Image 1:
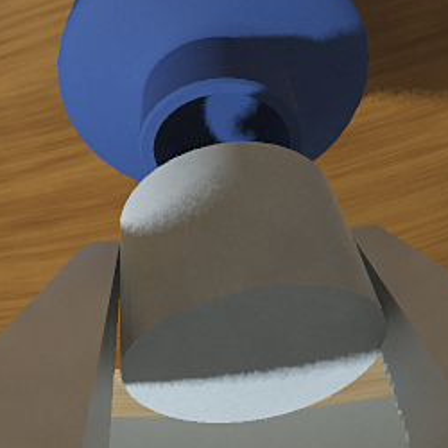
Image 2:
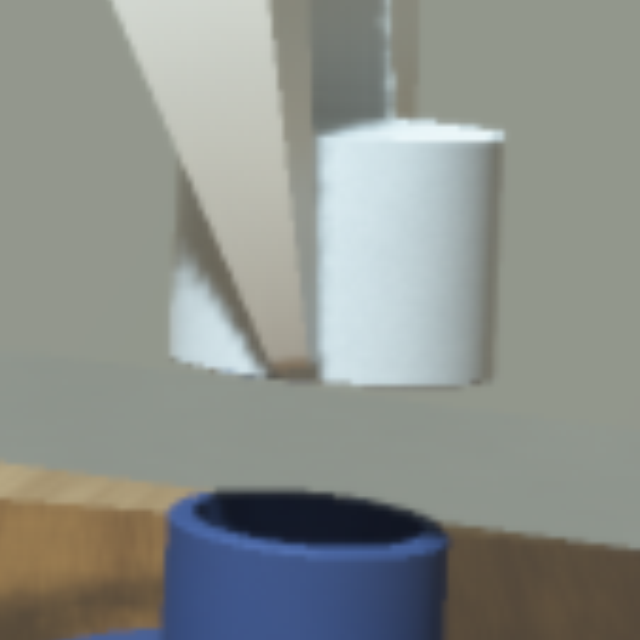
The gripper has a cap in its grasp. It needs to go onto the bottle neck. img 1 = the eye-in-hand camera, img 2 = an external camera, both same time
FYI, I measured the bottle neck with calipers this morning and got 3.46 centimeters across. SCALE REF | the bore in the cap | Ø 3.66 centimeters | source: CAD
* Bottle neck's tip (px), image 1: (222, 149)
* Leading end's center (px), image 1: (229, 226)
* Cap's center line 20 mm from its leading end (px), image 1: (246, 313)
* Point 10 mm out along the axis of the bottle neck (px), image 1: (225, 182)
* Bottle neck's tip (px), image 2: (307, 519)
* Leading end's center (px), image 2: (331, 366)
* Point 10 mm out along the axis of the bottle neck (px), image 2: (312, 441)
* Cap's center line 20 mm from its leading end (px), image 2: (337, 206)
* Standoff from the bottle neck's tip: 20 mm
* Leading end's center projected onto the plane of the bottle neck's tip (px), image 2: (322, 521)
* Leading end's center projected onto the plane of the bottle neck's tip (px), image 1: (222, 156)

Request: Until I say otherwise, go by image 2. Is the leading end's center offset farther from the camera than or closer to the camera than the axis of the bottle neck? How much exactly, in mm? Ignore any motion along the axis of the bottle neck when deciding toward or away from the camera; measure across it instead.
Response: 0 mm

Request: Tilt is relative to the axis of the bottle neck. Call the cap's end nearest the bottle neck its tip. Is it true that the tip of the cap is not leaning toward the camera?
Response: No

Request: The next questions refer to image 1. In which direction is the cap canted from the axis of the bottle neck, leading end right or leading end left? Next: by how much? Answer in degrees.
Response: 4 degrees left

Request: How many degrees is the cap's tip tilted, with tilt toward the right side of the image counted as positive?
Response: -4°
